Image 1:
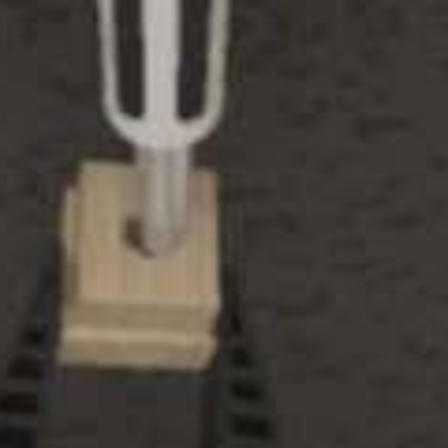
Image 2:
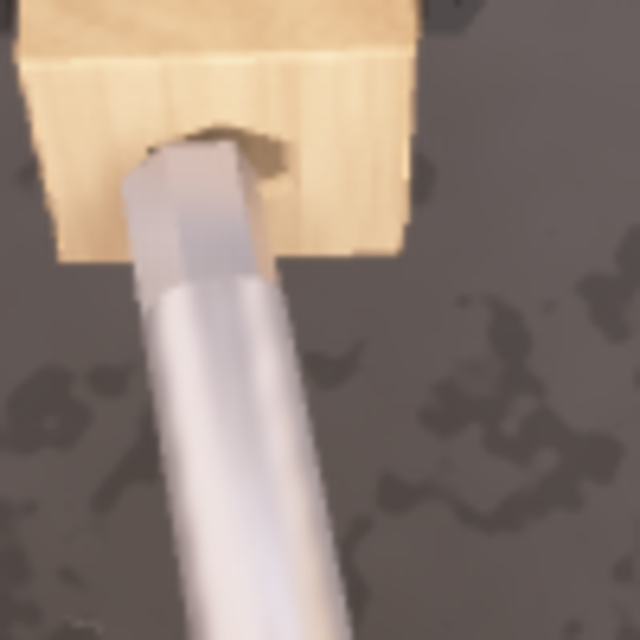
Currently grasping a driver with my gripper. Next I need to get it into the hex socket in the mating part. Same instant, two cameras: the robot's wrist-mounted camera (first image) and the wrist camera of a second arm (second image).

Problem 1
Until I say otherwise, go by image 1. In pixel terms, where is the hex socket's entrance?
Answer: (149, 229)
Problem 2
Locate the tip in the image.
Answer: (163, 235)
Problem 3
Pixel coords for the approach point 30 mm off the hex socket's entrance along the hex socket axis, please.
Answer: (177, 133)
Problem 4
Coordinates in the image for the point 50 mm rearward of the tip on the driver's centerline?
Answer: (164, 60)
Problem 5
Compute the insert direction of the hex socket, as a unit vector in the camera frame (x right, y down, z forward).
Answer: [-0.14, 0.66, 0.73]
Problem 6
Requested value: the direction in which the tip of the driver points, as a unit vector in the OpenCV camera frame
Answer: [0.00, 0.66, 0.75]
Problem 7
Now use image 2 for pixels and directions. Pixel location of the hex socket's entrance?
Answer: (224, 168)
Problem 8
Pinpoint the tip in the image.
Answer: (187, 169)
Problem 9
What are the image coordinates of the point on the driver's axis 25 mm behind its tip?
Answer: (256, 554)
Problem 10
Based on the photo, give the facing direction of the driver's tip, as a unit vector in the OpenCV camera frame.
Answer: [-0.15, -0.82, 0.56]
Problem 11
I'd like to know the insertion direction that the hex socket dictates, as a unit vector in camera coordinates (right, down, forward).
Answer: [-0.01, -0.83, 0.55]
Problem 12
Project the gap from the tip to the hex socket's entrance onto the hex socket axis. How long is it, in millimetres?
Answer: 0.7 mm
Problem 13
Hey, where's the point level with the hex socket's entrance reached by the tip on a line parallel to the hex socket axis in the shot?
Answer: (187, 159)
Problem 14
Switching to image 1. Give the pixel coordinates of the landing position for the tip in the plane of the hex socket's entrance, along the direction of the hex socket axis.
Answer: (162, 237)
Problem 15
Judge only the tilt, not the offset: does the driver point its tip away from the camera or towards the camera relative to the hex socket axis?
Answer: away
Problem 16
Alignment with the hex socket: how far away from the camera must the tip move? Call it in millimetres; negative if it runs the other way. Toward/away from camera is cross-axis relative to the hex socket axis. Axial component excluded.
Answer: 0.5
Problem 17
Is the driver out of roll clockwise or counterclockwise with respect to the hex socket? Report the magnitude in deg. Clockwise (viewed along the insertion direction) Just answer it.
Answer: counterclockwise, 19°
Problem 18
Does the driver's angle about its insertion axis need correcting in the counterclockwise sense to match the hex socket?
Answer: No.
